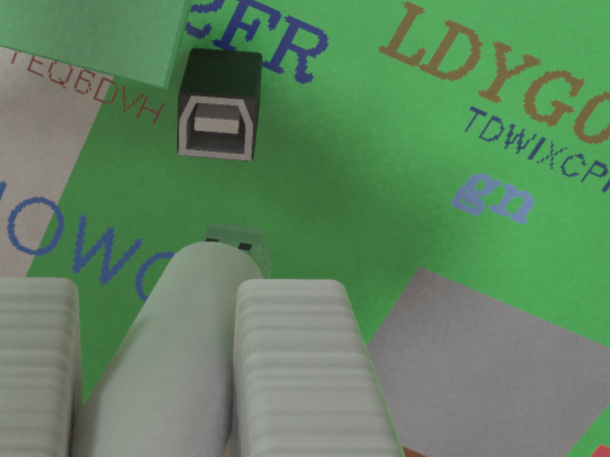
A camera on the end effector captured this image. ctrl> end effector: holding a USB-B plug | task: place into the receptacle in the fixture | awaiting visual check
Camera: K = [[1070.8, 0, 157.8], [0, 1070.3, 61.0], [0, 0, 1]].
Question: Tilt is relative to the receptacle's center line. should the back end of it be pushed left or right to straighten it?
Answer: right
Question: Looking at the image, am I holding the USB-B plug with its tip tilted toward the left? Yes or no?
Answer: No
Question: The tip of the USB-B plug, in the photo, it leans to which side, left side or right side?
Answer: right
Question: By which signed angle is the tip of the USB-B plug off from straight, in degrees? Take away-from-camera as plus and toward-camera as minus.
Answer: +12°
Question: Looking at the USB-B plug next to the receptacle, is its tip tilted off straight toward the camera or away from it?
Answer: Its tip is tilted off away from the camera.
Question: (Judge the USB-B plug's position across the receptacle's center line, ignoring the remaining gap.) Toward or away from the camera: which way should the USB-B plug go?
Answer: Away from the camera
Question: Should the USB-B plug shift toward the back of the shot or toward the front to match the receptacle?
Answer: Toward the back
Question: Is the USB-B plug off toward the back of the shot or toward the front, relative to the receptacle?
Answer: Toward the front
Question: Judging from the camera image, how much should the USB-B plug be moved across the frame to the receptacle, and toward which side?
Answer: 4.9 mm toward the left
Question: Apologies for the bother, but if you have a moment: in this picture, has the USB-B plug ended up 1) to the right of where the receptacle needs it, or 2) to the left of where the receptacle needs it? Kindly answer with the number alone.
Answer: 1
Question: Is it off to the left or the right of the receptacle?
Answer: right
